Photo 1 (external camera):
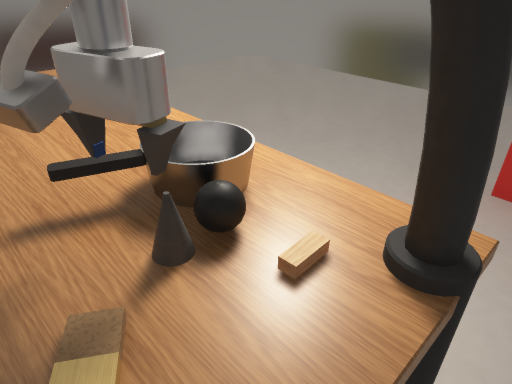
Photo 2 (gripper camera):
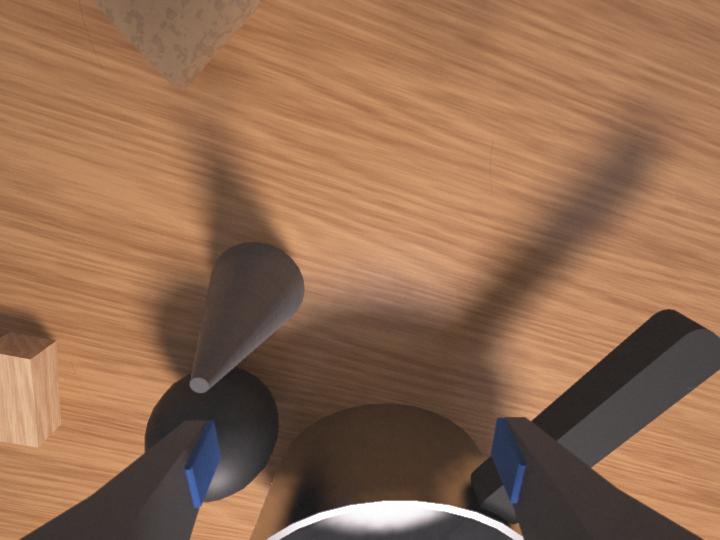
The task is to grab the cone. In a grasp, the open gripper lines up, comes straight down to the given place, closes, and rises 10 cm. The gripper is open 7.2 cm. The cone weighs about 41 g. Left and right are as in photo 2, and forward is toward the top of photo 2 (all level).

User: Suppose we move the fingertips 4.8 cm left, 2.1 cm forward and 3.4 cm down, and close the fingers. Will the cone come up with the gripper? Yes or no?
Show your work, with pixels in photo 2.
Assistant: Open fingertips: (97, 307) and (319, 305)
Their height above the table: 5.7 cm
Way in: clear.
Between the pads: nothing. They close 0.6 cm to the side of it.
Answer: No

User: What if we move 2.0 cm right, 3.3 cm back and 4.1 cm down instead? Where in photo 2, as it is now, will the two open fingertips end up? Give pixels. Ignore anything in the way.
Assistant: (315, 417) and (494, 415)

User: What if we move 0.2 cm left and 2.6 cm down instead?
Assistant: (238, 374) and (458, 372)

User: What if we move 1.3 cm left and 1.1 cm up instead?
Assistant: (144, 478) and (454, 474)

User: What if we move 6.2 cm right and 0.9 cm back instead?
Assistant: (452, 461) and (713, 458)
